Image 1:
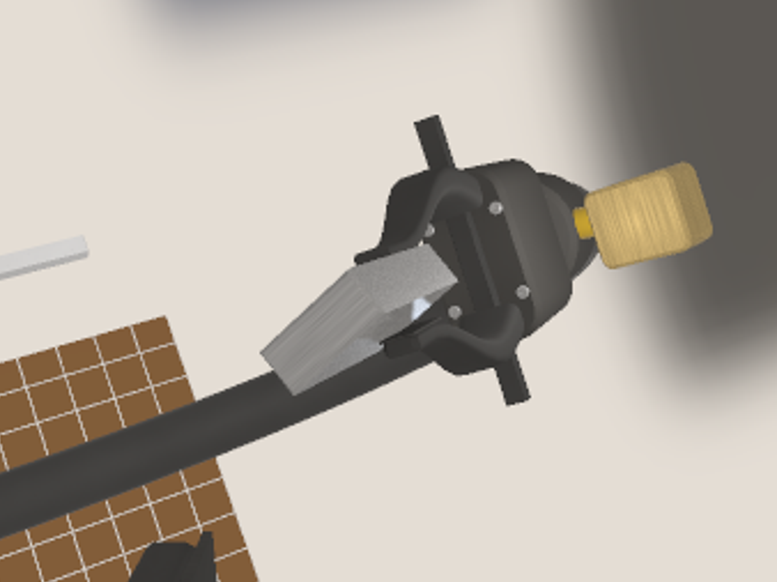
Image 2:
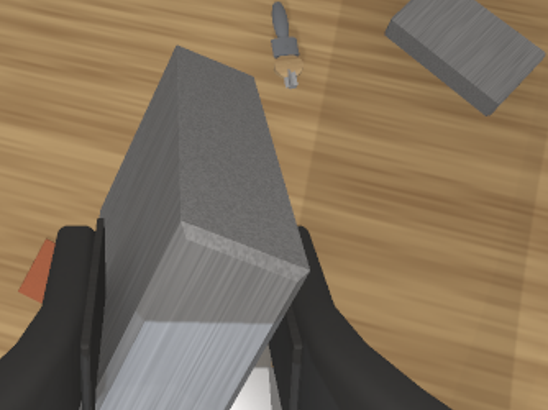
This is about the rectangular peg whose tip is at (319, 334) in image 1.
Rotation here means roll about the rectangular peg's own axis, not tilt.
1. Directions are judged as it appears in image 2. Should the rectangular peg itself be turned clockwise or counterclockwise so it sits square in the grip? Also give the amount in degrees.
counterclockwise, 23 degrees
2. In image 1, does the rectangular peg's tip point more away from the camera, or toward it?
toward
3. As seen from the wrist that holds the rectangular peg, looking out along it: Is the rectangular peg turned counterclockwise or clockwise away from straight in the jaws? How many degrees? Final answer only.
clockwise, 23 degrees
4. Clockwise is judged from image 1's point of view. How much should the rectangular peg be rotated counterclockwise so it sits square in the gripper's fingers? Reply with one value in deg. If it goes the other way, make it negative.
-23
